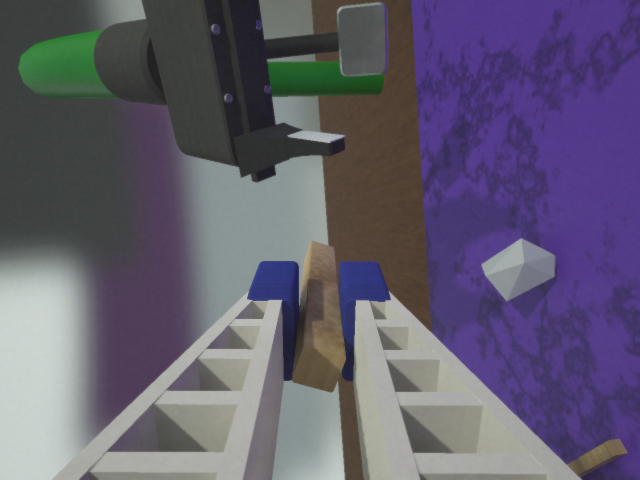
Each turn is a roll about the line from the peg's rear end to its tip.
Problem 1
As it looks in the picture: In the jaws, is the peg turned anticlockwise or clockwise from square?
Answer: clockwise
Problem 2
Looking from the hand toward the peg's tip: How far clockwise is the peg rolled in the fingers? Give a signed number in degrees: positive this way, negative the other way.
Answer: +17
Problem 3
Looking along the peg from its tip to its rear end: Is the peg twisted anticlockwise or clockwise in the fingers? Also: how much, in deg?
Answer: anticlockwise, 17°
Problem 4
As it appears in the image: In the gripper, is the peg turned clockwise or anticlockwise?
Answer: clockwise
